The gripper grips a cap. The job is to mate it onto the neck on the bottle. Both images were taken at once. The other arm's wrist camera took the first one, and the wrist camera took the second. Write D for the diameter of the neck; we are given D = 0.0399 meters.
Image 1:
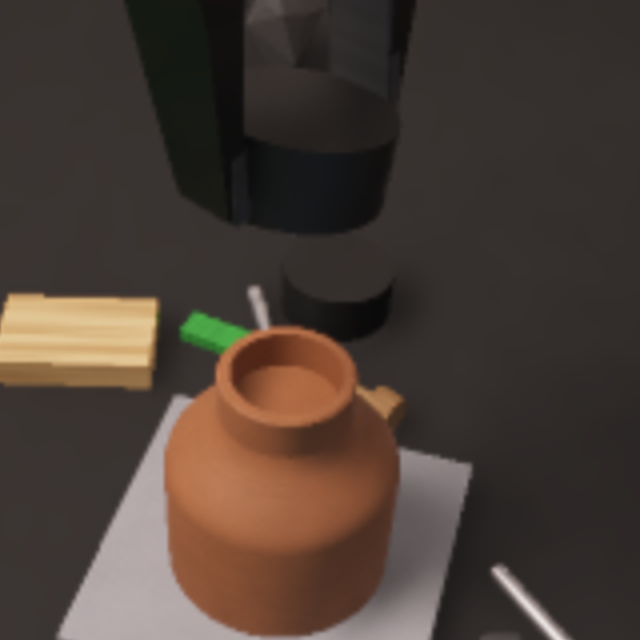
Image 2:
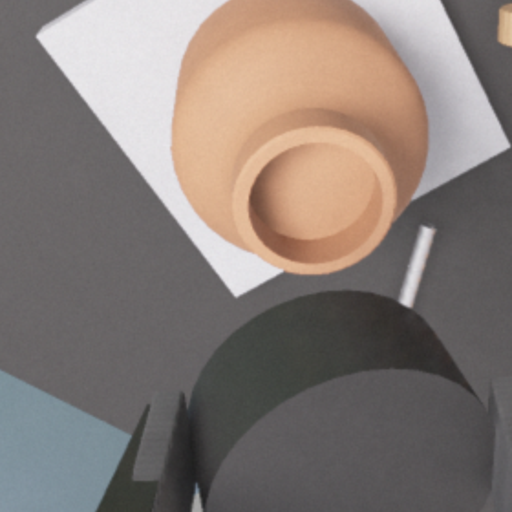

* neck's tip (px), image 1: (287, 372)
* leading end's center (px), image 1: (290, 186)
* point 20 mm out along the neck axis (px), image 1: (290, 318)
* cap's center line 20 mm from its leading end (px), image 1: (303, 110)
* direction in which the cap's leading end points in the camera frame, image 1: [-0.17, 0.77, 0.62]
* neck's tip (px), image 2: (316, 205)
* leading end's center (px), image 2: (322, 403)
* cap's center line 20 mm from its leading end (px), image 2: (356, 489)
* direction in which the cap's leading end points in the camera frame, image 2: [-0.28, -0.45, 0.85]
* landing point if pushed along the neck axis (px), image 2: (291, 218)
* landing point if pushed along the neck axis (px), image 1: (279, 389)
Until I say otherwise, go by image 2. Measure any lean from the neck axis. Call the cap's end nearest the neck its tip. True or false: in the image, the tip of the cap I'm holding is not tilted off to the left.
False
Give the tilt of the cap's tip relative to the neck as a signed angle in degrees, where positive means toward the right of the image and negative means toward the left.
-9°
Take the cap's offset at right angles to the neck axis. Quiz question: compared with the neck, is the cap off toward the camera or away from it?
Away from it
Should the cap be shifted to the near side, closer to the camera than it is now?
Yes
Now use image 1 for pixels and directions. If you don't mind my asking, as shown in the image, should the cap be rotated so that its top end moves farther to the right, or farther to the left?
Its top end should move 6° farther to the left.
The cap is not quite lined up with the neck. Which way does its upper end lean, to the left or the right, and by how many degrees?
To the right, 6°
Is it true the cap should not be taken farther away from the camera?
No
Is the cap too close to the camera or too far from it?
Too close
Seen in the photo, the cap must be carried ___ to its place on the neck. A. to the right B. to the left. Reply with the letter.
A
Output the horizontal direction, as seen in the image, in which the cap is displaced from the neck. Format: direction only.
left
